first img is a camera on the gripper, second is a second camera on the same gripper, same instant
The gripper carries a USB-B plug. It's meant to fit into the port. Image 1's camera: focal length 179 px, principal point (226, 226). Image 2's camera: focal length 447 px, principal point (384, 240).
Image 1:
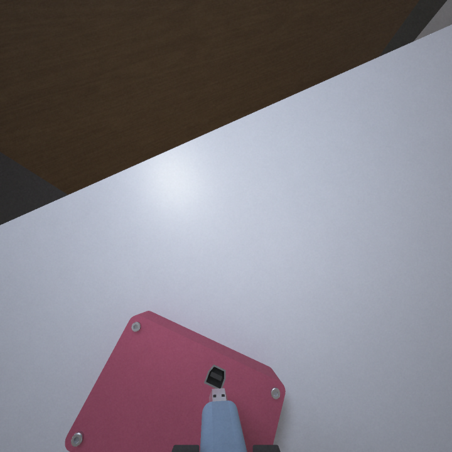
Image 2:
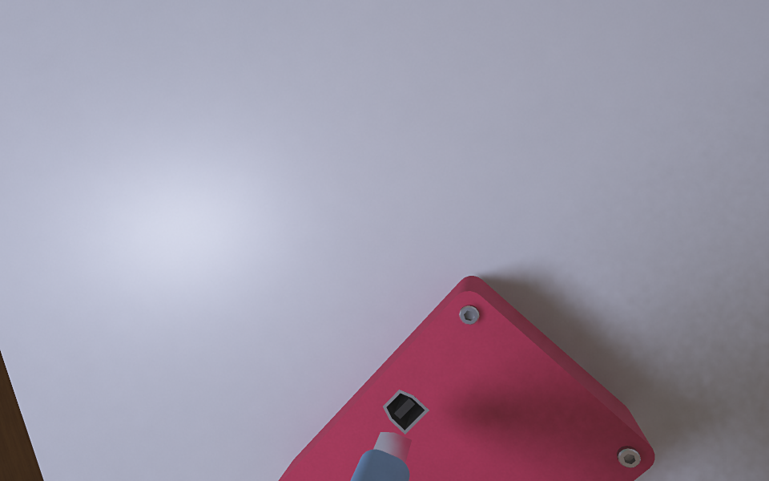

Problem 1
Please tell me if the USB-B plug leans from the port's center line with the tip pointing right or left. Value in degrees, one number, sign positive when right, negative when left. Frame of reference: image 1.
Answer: -1
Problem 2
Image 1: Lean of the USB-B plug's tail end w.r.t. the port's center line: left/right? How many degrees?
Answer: 1° right
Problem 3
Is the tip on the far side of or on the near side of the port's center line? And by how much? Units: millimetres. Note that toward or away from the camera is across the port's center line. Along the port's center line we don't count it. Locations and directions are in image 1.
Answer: 1 mm to the far side
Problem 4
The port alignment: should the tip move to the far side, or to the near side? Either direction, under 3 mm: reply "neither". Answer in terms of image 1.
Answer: neither
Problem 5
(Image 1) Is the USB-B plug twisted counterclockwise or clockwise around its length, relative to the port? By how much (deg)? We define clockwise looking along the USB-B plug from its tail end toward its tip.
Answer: 23° counterclockwise
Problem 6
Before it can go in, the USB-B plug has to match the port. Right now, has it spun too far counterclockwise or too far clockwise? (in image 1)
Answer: counterclockwise
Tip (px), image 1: (218, 398)
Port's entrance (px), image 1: (216, 377)
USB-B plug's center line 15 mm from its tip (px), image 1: (220, 423)
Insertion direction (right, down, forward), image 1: [-0.07, 0.32, 0.95]
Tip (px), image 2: (391, 448)
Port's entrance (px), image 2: (404, 410)
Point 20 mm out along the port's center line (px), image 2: (387, 453)
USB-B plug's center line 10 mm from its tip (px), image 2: (382, 474)
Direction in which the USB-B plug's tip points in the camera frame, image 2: [0.21, -0.11, 0.97]
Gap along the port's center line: 18 mm
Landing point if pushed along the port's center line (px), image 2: (406, 409)
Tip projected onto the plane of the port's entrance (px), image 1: (217, 378)
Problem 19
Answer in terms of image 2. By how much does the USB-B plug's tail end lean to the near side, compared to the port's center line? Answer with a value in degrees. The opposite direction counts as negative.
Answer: 1
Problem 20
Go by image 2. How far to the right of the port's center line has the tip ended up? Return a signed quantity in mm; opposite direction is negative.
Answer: 1
